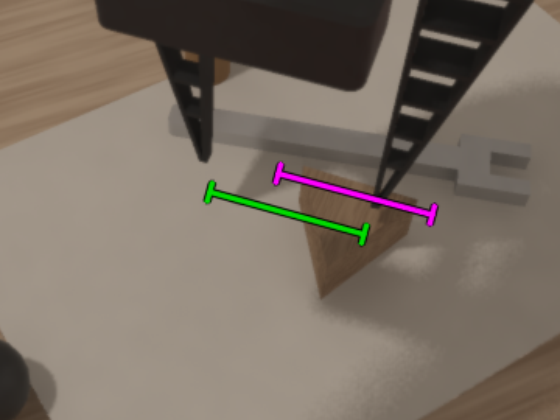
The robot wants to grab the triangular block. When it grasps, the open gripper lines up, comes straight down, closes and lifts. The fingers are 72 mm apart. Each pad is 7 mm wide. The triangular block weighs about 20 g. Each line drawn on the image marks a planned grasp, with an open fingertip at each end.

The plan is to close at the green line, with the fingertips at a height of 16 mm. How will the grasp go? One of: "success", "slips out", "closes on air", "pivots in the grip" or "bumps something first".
bumps something first
